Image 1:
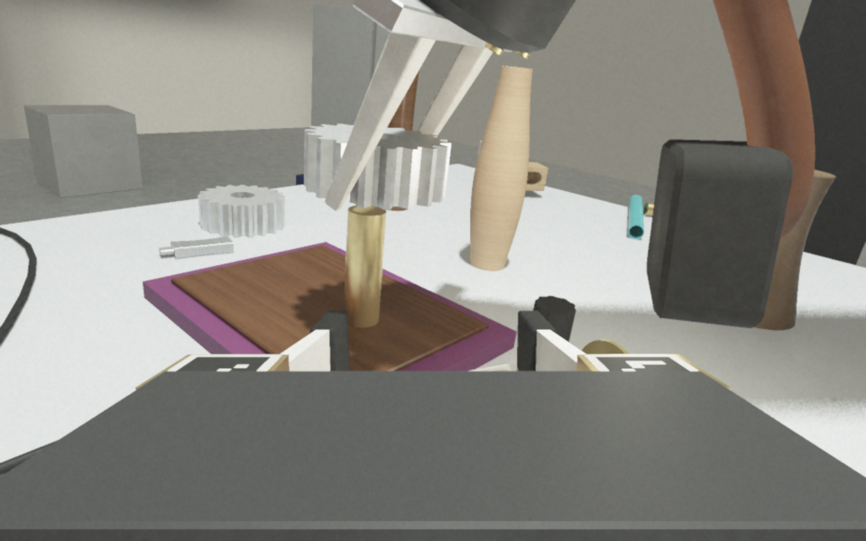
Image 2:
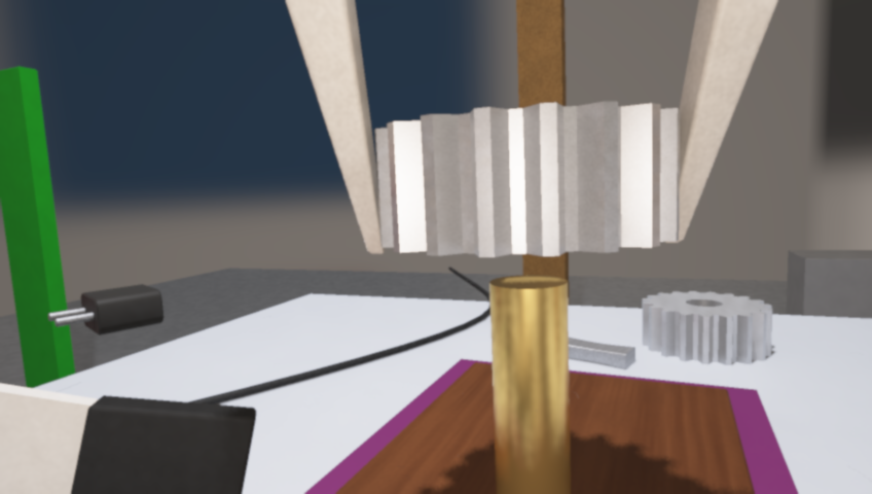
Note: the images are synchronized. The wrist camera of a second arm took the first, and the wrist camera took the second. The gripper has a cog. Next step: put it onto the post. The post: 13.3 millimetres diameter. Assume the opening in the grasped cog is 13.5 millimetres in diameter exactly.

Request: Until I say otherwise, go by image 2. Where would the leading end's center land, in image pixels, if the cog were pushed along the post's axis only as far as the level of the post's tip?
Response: x=524, y=285

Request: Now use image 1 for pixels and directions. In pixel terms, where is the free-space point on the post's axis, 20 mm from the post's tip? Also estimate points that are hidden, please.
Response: x=370, y=152

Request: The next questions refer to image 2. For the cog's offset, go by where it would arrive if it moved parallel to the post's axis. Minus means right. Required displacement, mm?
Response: -0.6 mm

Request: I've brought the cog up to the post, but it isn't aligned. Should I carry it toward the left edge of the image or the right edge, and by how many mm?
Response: The right edge, 0.6 mm

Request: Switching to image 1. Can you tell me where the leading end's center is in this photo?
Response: x=375, y=189

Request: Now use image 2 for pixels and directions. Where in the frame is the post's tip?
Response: x=528, y=281

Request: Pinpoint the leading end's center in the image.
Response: x=523, y=237

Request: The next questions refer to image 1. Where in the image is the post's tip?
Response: x=367, y=210

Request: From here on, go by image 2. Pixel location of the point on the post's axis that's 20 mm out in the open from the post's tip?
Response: x=525, y=165

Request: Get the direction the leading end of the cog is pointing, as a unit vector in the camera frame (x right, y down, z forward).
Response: [0.04, 0.99, 0.11]

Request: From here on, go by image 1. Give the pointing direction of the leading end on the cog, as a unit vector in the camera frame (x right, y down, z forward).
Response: [-0.10, 0.92, 0.37]

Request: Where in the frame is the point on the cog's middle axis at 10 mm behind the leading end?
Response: x=377, y=160

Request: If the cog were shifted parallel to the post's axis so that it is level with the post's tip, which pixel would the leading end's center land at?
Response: x=374, y=212

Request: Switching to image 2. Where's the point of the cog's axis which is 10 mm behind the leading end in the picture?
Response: x=521, y=176

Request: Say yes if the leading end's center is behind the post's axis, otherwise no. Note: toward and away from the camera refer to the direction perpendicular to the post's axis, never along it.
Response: No

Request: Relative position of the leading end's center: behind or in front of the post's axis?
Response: In front

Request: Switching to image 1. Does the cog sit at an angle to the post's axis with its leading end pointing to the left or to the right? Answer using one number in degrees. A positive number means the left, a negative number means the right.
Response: 0
